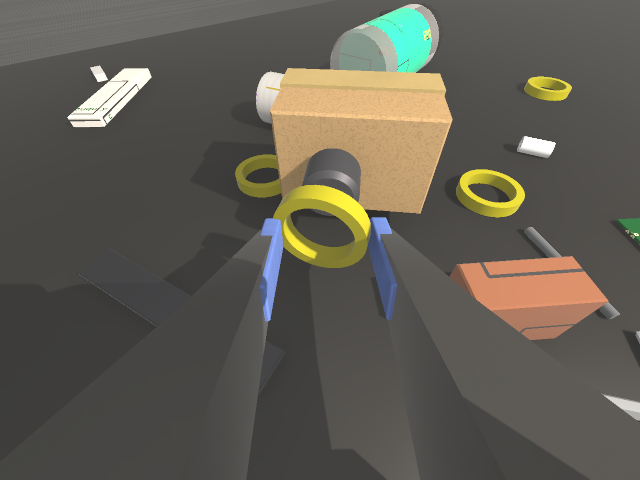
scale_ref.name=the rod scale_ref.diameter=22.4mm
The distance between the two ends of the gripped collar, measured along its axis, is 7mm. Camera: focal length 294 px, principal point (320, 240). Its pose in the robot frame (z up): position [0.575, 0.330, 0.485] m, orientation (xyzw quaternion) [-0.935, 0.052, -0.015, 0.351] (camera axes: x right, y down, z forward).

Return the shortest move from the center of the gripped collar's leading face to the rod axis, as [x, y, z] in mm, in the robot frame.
[0.4, -0.1, -0.8]
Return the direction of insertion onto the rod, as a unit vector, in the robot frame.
[0.23, 0.97, 0.00]
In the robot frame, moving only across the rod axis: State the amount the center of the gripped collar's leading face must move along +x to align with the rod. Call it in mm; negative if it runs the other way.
0.4
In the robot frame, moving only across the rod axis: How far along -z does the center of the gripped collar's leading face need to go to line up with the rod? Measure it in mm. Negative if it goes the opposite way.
0.8
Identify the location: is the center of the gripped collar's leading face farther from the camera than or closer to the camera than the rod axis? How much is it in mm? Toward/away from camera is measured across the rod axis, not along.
Closer, 0.7 mm
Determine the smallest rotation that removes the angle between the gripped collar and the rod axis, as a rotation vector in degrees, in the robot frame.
[0, 0, 9]
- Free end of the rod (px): (329, 198)
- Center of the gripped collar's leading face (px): (324, 222)
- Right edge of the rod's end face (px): (353, 202)
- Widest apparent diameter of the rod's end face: 49 px
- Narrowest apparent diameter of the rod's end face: 37 px
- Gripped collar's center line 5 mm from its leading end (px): (320, 233)
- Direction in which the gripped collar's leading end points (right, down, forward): [0.28, -0.72, 0.63]
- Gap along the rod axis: 13.8 mm
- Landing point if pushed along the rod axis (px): (328, 196)
